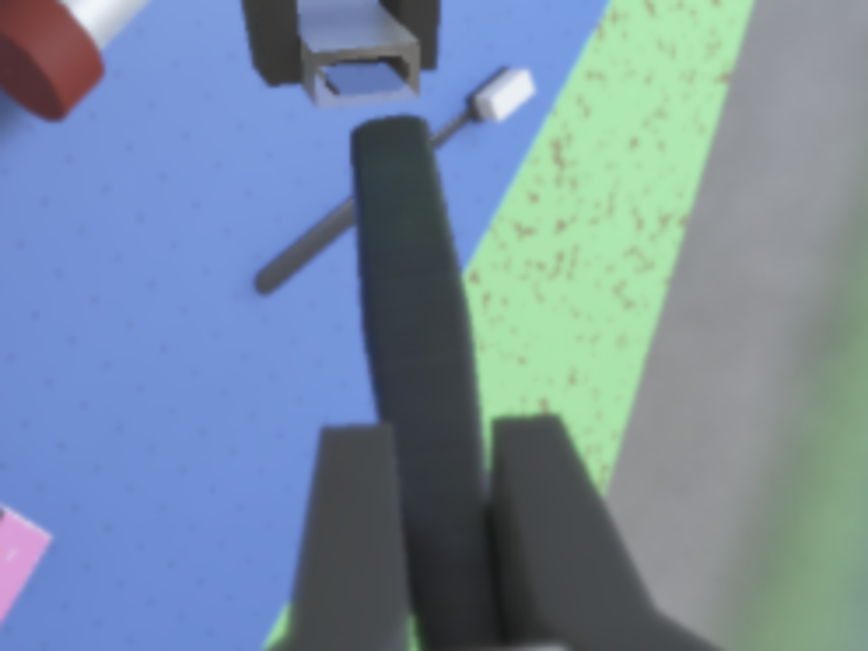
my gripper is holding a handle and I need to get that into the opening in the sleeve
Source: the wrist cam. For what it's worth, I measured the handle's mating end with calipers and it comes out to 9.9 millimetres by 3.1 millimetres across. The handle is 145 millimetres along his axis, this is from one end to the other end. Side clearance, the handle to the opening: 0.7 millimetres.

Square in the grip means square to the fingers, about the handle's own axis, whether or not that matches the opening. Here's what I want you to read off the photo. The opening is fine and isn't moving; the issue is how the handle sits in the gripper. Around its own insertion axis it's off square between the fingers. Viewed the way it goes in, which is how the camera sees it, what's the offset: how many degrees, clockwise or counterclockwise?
5 degrees counterclockwise
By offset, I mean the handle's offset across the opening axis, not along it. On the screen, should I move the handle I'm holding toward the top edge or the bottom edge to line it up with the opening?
top
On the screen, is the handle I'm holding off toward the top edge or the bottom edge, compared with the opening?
bottom
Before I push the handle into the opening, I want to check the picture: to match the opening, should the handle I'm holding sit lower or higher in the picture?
higher
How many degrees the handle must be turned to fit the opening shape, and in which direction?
6° clockwise
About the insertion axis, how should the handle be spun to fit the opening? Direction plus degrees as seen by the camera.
CW 6°
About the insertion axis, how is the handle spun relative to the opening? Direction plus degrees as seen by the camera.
CCW 6°
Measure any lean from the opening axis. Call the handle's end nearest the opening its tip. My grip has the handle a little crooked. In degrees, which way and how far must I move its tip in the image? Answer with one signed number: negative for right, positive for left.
11°
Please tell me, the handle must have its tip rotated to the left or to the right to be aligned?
To the left.
